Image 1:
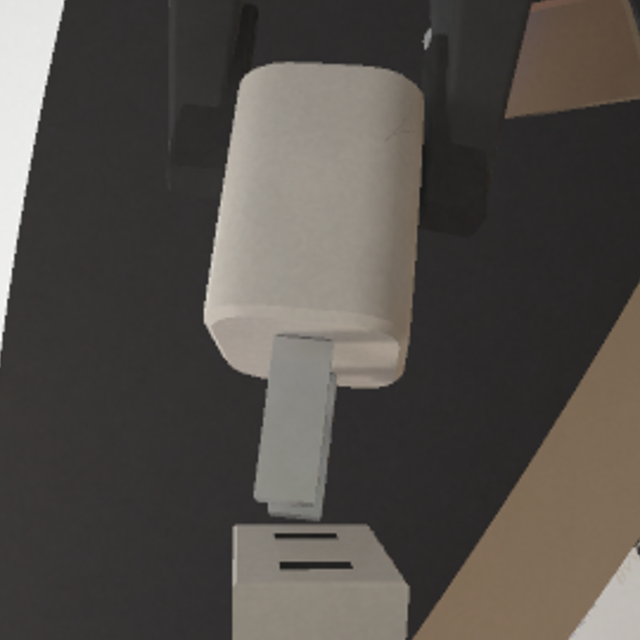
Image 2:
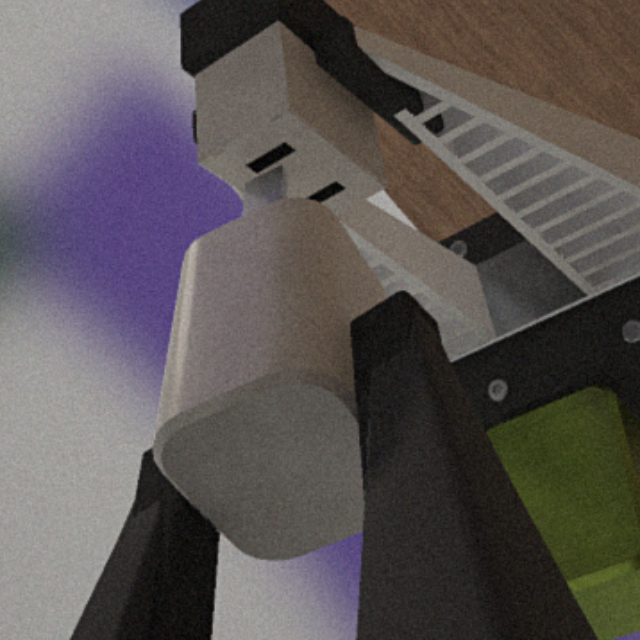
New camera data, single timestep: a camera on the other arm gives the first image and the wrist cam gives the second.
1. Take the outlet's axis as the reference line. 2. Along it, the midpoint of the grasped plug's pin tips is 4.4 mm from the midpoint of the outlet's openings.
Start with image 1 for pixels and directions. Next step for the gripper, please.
Swing the grasped plug's back end 6 degrees to the left and 18 degrees nearer to the camera, pivoting on its tip. Roll it 10 degrees anticlockwise, as seen from its back end. Move the grasped plug 2.4 mm to the right. Then slide it straight in.
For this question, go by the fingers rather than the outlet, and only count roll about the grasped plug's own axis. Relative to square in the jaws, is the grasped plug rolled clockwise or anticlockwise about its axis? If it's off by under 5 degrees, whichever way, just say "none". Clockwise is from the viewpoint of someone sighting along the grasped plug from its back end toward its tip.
Clockwise
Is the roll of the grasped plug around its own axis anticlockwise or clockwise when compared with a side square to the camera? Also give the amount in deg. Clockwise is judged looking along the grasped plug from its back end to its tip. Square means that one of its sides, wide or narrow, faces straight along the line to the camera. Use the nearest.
Clockwise, 6 degrees
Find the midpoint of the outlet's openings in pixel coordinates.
(310, 549)
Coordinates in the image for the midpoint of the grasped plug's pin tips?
(289, 511)
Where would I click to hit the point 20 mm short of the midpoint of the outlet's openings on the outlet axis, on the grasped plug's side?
(313, 368)
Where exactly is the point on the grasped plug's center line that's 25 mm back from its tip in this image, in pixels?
(314, 298)
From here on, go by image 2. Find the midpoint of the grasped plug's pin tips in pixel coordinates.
(287, 207)
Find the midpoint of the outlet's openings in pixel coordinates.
(297, 177)
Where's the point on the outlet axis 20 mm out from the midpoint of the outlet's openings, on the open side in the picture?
(311, 288)
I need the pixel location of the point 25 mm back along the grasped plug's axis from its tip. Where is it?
(287, 316)
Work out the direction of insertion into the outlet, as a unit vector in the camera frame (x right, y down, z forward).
[-0.14, -0.73, 0.67]
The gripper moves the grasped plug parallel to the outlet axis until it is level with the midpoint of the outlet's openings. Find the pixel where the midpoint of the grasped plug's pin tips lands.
(285, 184)
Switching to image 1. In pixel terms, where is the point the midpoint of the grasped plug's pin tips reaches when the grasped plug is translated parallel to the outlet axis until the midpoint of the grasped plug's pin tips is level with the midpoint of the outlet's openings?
(288, 550)
